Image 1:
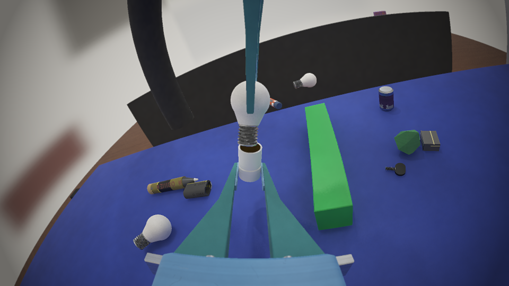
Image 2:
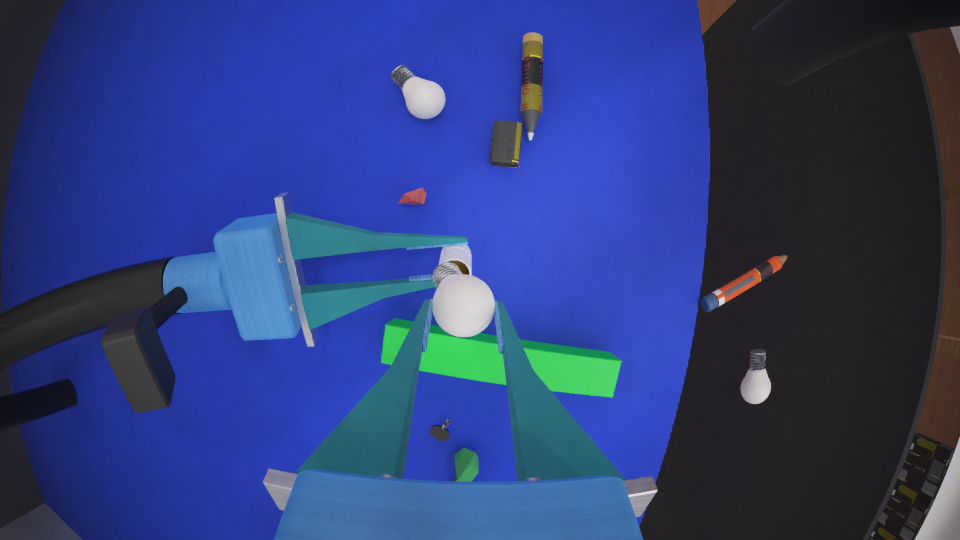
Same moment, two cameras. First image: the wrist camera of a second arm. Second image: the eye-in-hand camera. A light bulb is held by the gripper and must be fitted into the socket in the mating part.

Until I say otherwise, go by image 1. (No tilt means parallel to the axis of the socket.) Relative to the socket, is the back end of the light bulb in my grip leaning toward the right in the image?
Yes
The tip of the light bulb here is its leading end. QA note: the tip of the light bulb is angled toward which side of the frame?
Left
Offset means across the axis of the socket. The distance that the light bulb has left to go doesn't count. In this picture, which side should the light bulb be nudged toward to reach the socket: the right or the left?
It should be nudged toward the right.
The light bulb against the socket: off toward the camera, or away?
toward the camera
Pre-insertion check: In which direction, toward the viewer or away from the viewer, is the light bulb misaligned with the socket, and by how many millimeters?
Toward the viewer, 4.6 mm
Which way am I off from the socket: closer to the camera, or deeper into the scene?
Closer to the camera.
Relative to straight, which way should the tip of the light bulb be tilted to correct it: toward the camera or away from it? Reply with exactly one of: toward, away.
away
